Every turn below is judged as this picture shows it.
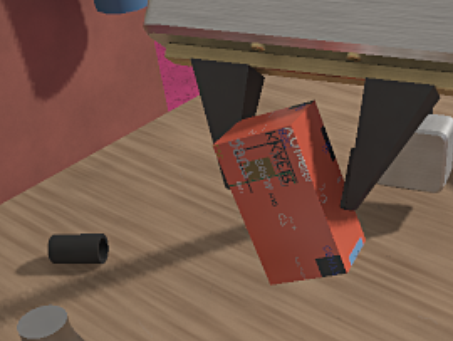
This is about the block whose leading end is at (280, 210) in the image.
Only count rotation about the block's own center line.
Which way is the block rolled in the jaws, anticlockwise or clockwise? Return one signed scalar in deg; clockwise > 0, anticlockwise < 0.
-22

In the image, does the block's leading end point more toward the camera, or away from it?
toward
